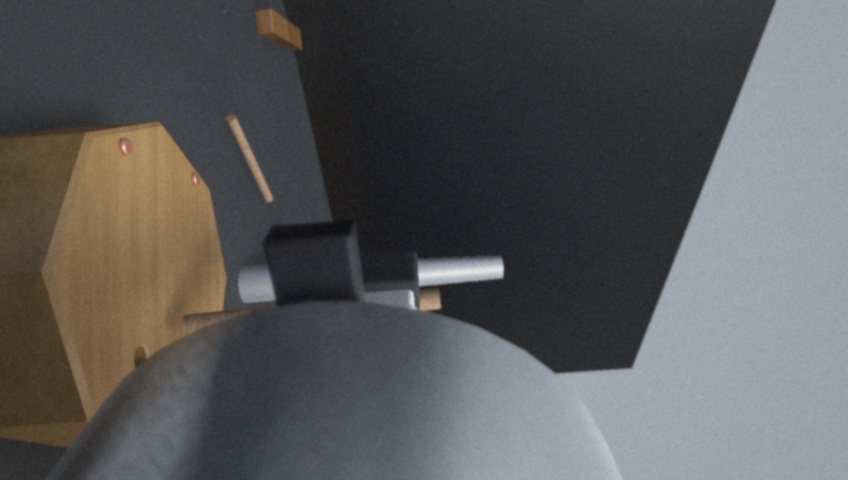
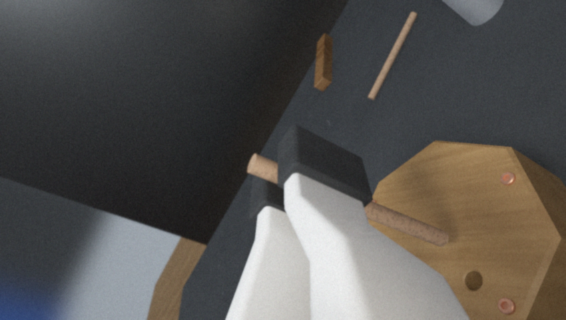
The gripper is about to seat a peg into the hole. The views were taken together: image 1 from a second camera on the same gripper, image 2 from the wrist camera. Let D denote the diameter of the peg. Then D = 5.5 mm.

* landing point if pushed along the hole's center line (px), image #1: (164, 325)
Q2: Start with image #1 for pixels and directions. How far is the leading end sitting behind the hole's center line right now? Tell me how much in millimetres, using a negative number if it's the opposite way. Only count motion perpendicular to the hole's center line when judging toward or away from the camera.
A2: 10.9
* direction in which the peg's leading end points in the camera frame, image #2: [0.88, 0.36, 0.31]
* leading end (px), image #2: (441, 238)
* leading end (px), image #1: (187, 324)
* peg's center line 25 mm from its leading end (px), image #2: (383, 215)
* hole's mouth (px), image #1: (141, 357)
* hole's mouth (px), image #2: (472, 280)
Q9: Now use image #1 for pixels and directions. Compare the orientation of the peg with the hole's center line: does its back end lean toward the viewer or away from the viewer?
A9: toward
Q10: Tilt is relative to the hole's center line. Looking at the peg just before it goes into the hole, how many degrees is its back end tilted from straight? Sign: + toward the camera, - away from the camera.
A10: +2°
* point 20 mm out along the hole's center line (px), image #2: (426, 261)
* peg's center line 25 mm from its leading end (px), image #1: (276, 315)
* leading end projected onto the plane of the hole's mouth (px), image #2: (454, 244)
